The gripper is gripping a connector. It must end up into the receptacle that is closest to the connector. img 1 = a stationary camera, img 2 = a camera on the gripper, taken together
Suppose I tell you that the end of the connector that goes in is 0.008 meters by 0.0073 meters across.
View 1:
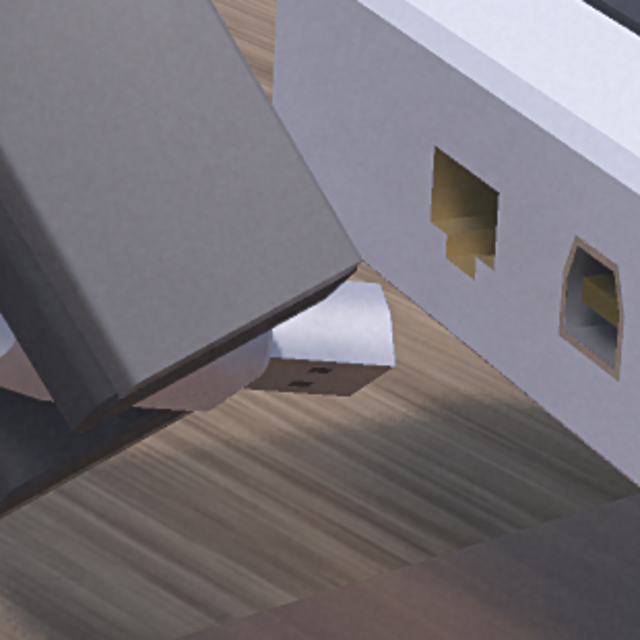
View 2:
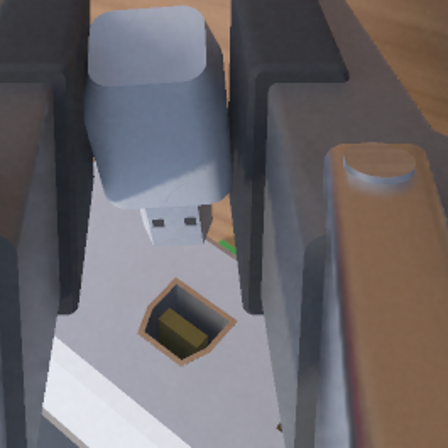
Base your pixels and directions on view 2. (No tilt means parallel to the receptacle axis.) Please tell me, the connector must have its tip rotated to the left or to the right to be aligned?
To the left.

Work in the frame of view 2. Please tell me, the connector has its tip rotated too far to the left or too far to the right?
Too far to the right.

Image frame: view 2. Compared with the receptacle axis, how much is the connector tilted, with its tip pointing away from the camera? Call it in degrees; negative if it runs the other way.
10

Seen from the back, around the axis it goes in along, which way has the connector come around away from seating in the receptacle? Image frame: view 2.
Counterclockwise

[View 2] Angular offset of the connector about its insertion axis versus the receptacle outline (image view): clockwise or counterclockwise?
counterclockwise
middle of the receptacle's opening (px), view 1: [592, 304]
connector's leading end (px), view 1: [370, 338]
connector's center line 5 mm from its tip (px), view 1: [314, 333]
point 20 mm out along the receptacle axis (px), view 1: [373, 335]
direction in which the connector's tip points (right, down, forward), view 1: [0.91, 0.09, 0.41]
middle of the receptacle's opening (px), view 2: [182, 323]
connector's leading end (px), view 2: [178, 217]
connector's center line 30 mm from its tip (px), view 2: [150, 62]
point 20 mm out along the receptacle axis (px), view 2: [183, 223]
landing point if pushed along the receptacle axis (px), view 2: [177, 321]
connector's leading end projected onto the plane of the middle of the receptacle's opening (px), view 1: [597, 306]

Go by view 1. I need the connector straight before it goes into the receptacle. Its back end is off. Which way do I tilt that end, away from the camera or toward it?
Away from the camera.

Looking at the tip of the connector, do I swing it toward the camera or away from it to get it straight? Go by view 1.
Toward

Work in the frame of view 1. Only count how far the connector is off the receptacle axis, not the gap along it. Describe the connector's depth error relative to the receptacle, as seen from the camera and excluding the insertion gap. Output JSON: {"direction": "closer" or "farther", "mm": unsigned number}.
{"direction": "closer", "mm": 0.7}

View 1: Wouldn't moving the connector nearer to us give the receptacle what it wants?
No

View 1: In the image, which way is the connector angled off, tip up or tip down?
Tip down

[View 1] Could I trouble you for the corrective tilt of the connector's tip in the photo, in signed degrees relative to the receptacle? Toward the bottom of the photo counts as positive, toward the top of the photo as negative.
-11°
